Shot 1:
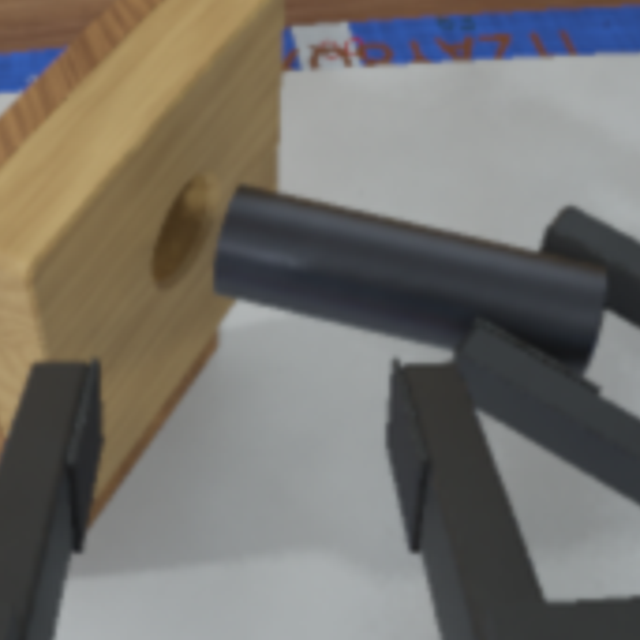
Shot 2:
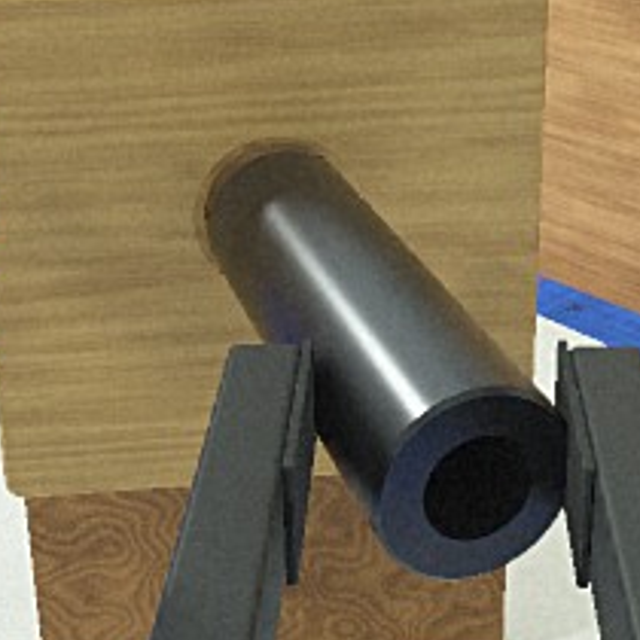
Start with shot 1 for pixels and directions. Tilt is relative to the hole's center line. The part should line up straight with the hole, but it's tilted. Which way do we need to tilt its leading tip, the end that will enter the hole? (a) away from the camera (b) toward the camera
a
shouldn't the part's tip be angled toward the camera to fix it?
no
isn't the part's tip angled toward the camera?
yes
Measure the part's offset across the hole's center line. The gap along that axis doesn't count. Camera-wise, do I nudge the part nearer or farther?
farther
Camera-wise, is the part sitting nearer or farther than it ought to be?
nearer
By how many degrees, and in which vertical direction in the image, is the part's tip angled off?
10° down
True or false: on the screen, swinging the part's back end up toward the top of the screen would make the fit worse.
True
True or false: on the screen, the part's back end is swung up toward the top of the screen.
True
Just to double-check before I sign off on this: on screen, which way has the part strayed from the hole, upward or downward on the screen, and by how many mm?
Upward, 2 mm
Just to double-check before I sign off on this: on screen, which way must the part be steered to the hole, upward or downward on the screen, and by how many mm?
Downward, 2 mm
